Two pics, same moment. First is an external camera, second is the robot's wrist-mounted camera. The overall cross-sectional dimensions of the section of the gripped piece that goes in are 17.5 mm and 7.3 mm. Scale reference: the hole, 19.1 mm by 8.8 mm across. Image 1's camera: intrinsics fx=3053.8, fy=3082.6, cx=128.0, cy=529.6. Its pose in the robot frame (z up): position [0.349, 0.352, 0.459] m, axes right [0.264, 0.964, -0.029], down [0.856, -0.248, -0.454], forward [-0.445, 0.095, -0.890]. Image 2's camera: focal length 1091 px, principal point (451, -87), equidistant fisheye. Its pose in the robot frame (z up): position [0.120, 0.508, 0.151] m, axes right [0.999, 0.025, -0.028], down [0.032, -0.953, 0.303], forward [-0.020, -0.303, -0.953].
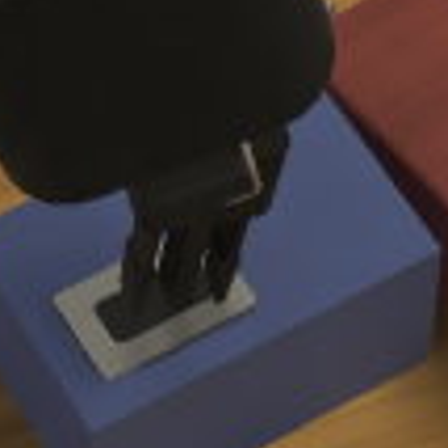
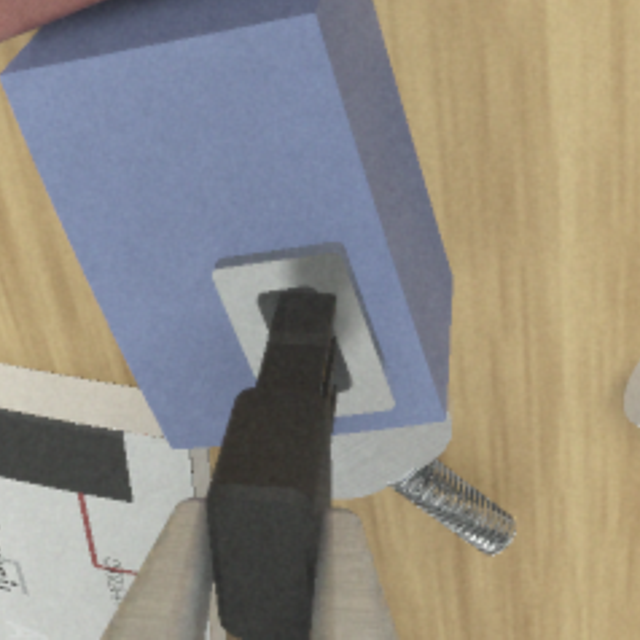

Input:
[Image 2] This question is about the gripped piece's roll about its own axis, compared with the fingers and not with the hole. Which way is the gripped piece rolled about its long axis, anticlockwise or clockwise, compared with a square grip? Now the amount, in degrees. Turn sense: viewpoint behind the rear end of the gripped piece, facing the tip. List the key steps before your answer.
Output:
Across its tip, its midline runs from (282, 343) to (337, 345)
Square in the fingers, that would run from (282, 343) to (337, 345)
So it's rolled about 0°
So: 0°

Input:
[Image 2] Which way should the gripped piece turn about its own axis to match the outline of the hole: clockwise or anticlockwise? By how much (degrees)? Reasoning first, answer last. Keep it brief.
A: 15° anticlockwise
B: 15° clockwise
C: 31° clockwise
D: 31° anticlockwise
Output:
Across its tip, its midline runs from (282, 343) to (337, 345)
Matched to the hole, that would run from (283, 349) to (336, 339)
So it's rolled about 15° clockwise
So: A

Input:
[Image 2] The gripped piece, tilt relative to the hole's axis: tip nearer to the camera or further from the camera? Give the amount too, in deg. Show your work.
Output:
If it were straight, the gripped piece would be seen about 41° from end-on
It's seen about 32° from end-on
Its rear end leans 41 - 32 = 9° nearer to the camera, so its tip points further from the camera
So: Further, 9°

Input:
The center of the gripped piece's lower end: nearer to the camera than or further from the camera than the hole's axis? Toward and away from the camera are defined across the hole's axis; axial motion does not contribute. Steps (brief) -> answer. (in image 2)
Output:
Image 2: tip at (309, 344), hole at (305, 343)
Image 1: tip at (172, 290), hole at (154, 299)
Let g be the gap along the axis, d the offset away from image 2's camera, and s the offset to the right in image 2
s ≈ 0.6 mm
In image 2 it looks 0.0 mm out along the axis: 0.66 g + 0.75 d = 0.0
In image 1 it looks 2.8 mm across the axis (right is positive): -1.0 d + 0.03 s = 2.8
Solving: g = 3.2 mm, d = -2.8 mm
So: Nearer

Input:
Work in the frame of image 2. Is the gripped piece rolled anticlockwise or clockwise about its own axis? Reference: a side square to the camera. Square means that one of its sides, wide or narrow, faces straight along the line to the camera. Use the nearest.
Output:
Anticlockwise

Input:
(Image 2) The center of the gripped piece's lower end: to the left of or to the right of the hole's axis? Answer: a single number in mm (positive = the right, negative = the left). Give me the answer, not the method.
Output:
0.6
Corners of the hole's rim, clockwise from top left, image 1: (89, 305), (192, 253), (219, 293), (117, 346)
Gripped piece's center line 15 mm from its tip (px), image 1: (186, 239)
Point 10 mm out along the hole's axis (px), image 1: (153, 266)
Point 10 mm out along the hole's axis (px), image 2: (294, 392)
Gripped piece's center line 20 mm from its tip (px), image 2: (292, 431)
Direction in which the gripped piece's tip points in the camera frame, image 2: [-0.01, -0.15, 0.99]
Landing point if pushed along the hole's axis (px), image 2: (313, 329)
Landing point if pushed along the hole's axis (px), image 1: (172, 301)
